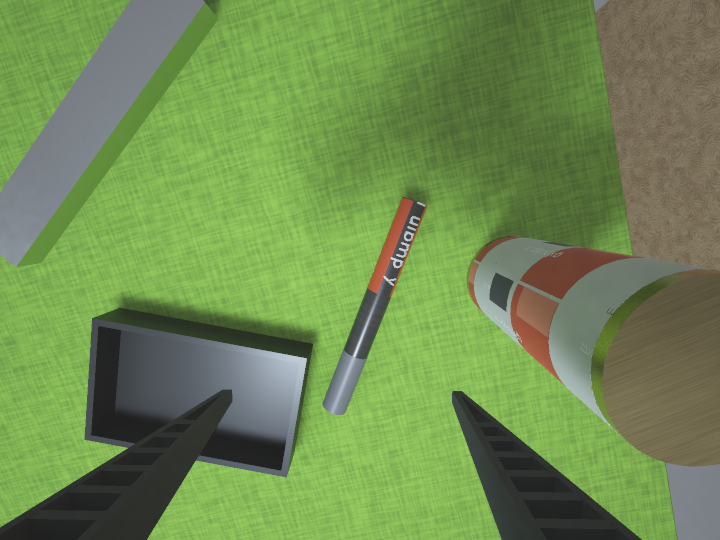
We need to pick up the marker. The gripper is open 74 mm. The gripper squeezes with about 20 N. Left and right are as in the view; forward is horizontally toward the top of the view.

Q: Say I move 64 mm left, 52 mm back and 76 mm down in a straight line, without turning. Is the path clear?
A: Yes
